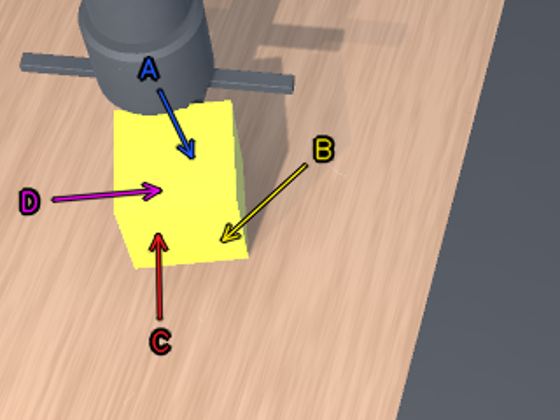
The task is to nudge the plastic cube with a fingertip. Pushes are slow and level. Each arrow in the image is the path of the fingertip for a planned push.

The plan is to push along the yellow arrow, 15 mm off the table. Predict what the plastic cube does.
It slides, and turns clockwise by about 25° (seen from above).
